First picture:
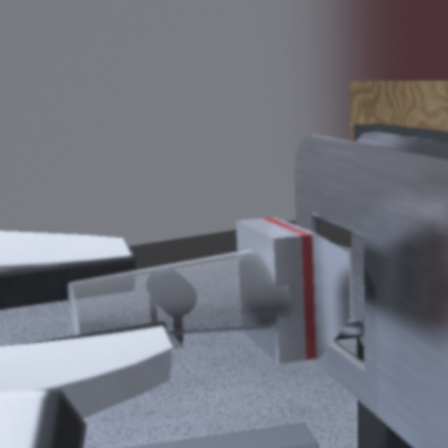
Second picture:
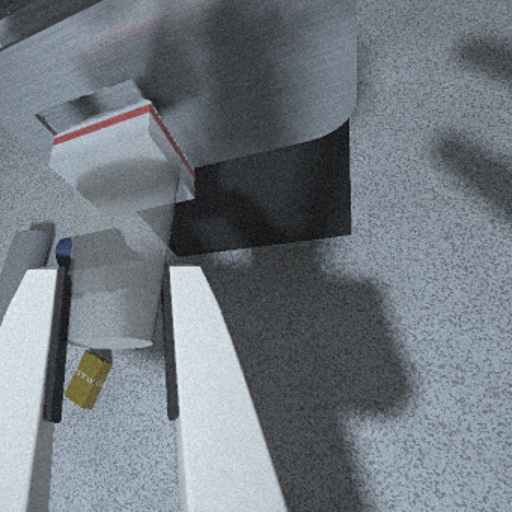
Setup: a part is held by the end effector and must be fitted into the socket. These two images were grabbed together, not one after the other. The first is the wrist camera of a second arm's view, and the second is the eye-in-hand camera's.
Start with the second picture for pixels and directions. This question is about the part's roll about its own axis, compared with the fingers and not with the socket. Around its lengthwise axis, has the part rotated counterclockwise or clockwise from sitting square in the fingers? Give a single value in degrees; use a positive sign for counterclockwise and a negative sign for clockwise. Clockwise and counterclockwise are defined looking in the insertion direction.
28
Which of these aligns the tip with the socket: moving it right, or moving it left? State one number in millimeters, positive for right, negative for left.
-6.0
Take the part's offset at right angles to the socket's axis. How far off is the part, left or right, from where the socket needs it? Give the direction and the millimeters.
6.0 mm right
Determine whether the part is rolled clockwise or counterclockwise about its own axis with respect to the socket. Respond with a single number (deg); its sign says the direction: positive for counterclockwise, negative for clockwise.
1
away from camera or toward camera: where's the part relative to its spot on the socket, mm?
toward camera, 10.6 mm
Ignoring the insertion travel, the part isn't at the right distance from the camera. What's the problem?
It's too close to the camera.
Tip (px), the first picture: [336, 279]
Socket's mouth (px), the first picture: [336, 287]
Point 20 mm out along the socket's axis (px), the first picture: [264, 296]
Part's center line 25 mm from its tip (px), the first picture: [239, 291]
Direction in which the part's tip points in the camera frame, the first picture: [0.92, -0.11, 0.37]
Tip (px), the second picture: [130, 125]
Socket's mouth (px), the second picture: [109, 135]
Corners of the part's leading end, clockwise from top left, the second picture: [93, 115], [141, 97], [166, 134], [121, 148]
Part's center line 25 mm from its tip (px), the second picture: [123, 195]
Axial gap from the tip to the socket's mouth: 4.4 mm
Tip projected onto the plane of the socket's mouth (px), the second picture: [131, 114]
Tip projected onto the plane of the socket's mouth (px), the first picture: [352, 277]
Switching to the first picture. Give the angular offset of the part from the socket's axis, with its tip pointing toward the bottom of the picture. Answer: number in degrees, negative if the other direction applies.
0
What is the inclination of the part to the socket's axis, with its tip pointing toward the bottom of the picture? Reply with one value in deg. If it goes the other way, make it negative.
0
